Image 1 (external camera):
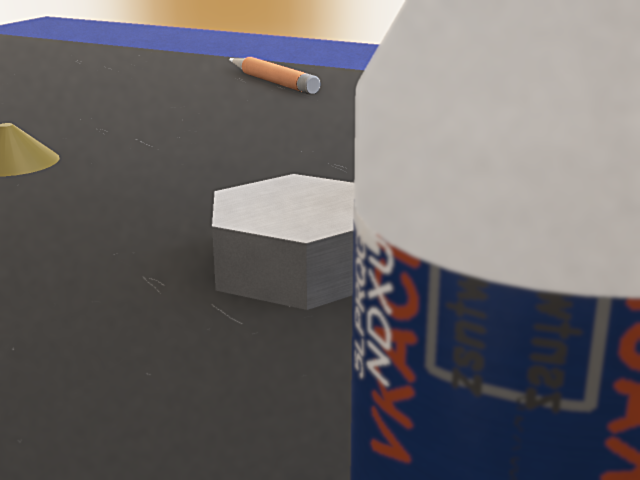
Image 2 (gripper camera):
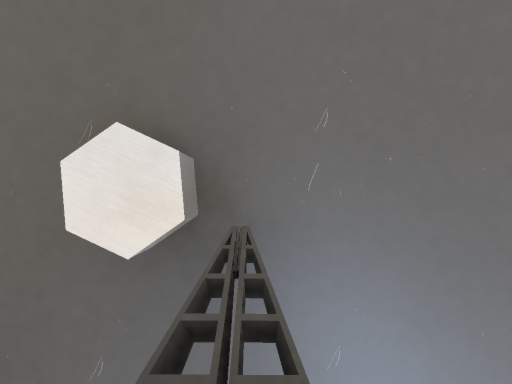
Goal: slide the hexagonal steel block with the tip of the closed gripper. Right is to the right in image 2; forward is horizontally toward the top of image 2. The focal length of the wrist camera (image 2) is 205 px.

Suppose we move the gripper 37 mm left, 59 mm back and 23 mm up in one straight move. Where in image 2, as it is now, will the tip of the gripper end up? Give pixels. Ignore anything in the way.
[161, 358]

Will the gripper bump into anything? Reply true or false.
false
